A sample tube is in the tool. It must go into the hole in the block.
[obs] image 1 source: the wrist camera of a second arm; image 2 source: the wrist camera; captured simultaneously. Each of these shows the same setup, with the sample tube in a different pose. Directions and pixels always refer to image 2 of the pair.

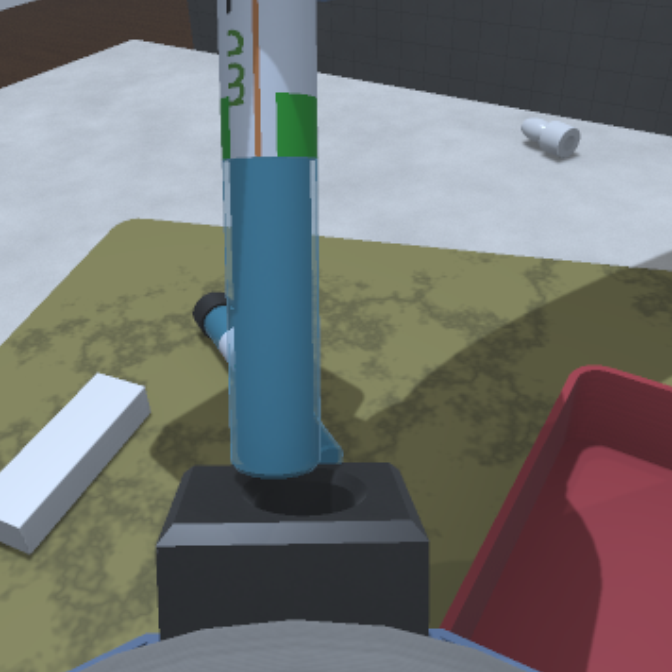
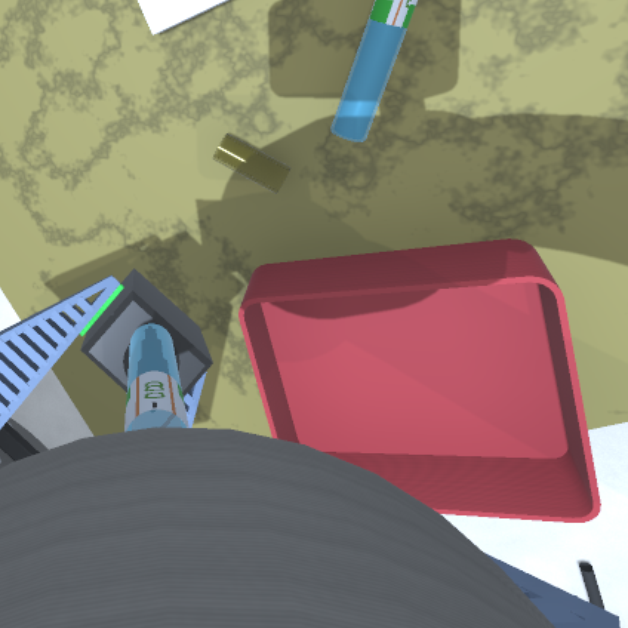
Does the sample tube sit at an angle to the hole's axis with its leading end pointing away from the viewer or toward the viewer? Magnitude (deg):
0.0 degrees
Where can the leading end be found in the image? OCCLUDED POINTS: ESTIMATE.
(151, 344)
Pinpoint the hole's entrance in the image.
(151, 362)
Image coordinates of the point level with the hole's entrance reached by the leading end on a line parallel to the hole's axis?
(151, 342)

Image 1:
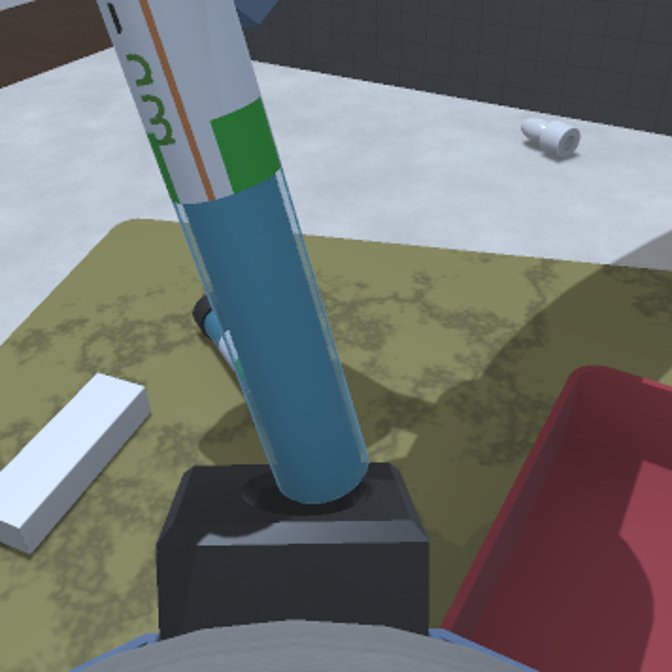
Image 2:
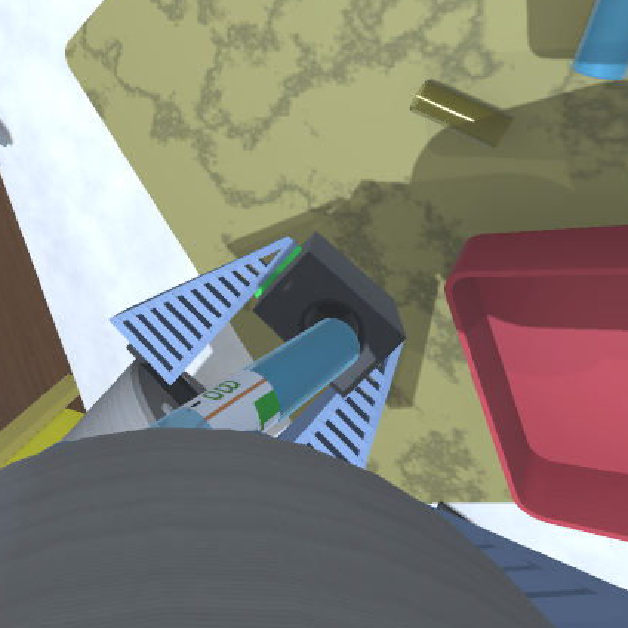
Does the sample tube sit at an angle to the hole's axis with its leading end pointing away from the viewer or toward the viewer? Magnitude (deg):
Toward, 4.9 degrees
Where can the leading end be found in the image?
(337, 341)
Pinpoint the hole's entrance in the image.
(331, 330)
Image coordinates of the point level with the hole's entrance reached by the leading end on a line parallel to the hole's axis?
(337, 338)

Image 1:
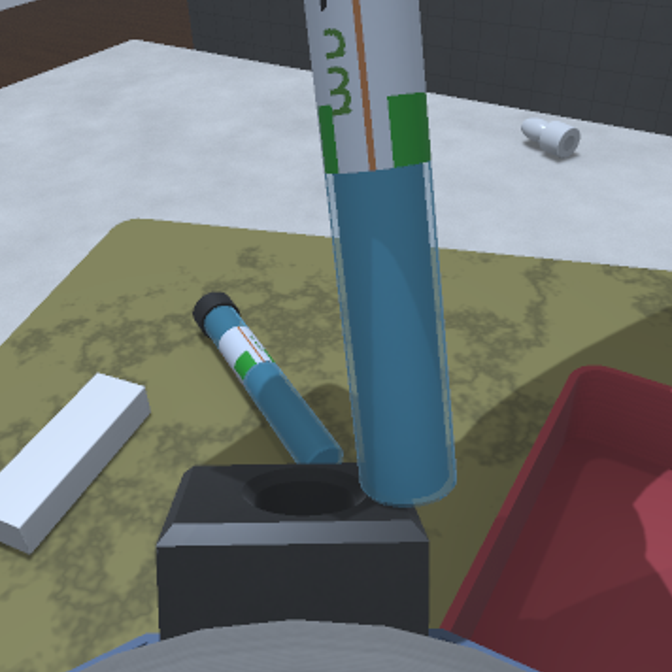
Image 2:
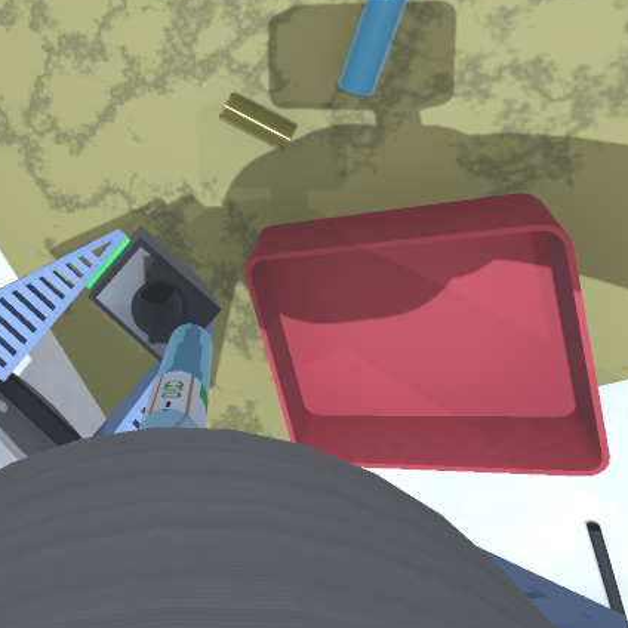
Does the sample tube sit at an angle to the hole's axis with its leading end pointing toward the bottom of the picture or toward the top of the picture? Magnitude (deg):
Up, 0.1 degrees
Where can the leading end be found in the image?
(190, 344)
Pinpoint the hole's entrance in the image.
(159, 308)
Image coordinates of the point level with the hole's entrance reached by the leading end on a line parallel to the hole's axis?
(190, 343)

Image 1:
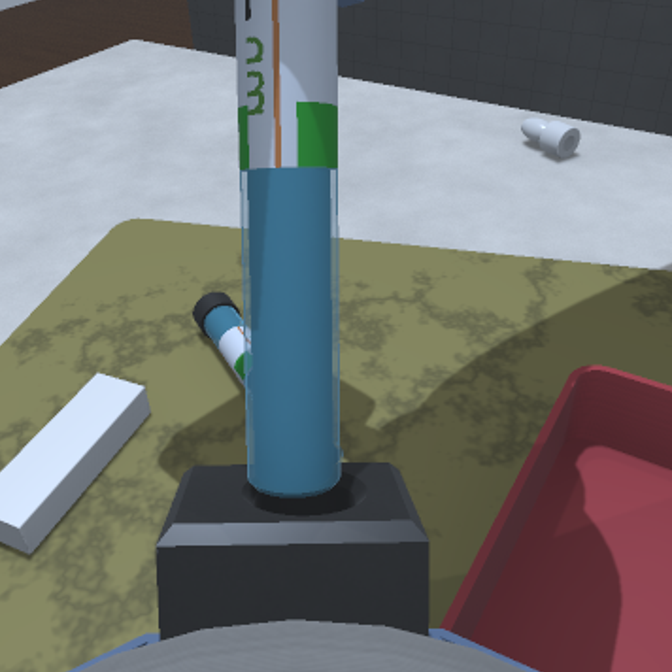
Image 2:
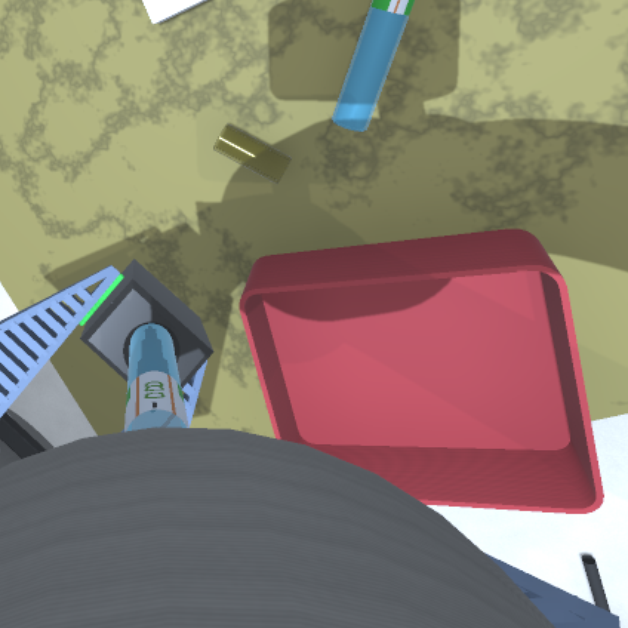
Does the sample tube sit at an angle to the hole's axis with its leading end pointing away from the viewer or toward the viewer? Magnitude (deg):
0.0 degrees
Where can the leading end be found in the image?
(151, 344)
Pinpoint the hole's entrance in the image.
(151, 351)
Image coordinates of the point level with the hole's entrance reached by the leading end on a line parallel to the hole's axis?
(151, 344)
